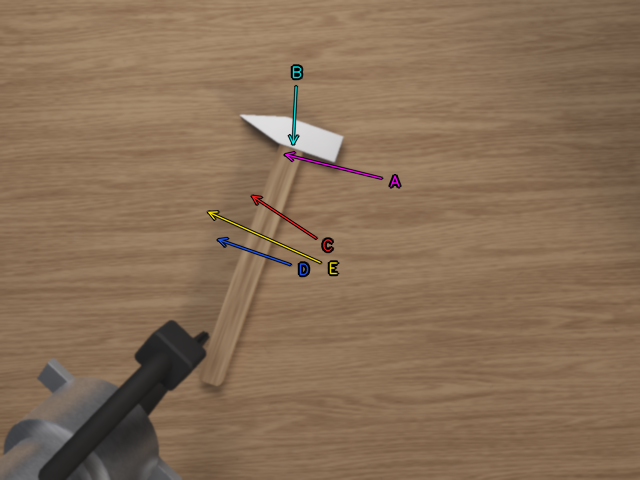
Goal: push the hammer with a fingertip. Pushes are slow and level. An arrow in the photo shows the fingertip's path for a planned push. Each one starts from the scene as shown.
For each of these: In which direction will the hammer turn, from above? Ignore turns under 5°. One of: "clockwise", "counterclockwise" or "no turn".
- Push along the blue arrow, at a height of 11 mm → clockwise
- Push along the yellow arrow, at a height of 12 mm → clockwise
